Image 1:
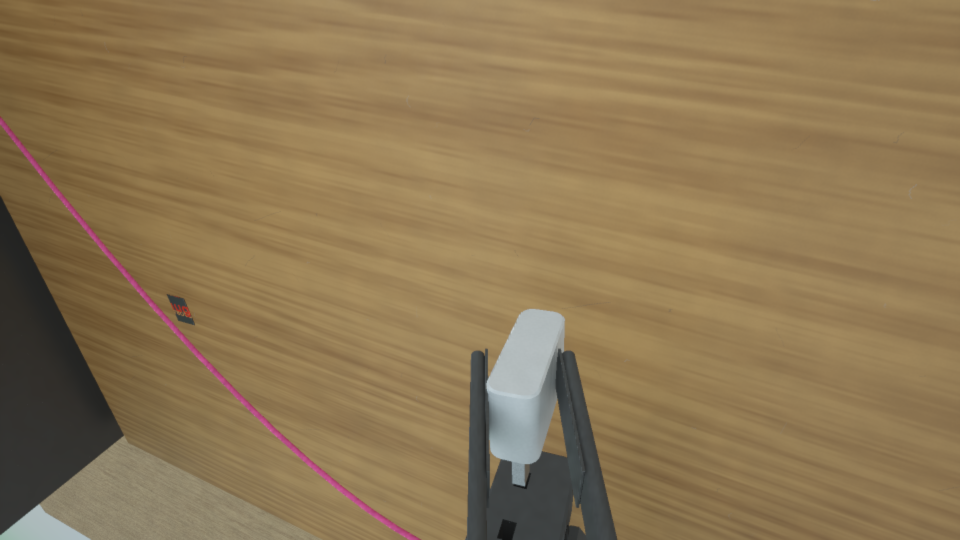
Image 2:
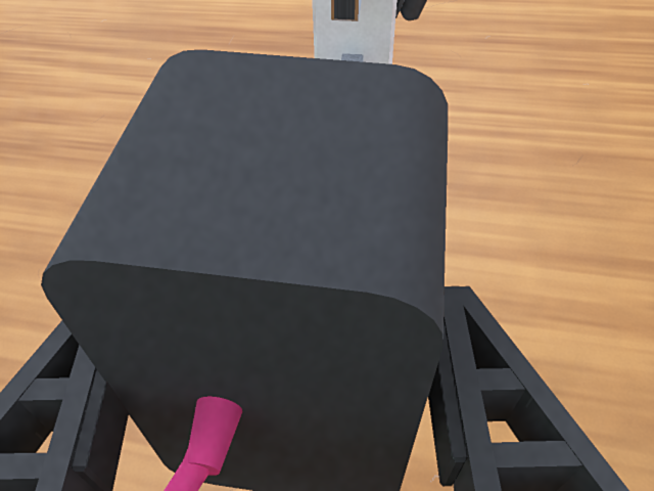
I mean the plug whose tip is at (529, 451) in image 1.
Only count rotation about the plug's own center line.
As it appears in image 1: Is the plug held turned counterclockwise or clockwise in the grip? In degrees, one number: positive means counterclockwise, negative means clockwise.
-19

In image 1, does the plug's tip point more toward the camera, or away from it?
Away
